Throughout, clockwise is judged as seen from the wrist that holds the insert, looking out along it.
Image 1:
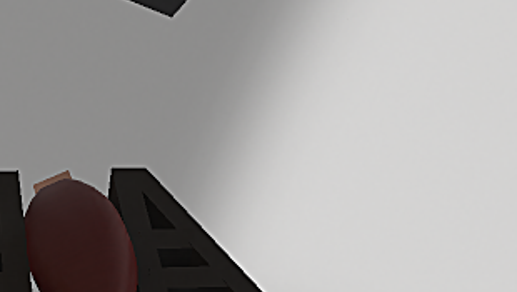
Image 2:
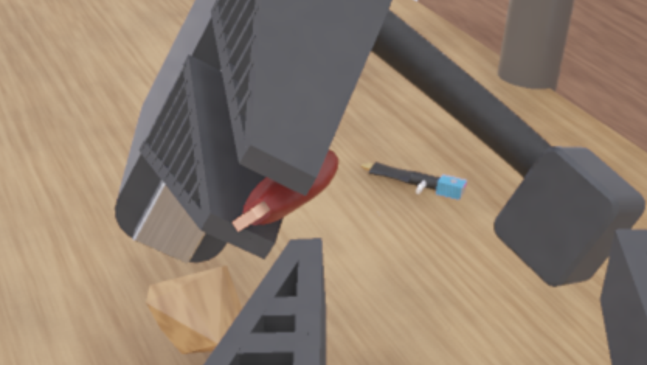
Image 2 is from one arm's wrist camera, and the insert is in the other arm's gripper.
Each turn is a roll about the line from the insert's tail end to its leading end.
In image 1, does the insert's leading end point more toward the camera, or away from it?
away
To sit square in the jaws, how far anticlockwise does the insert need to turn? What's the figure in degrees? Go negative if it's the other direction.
-22.3
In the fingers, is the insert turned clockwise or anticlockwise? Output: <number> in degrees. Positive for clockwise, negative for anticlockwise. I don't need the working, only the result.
-22.3
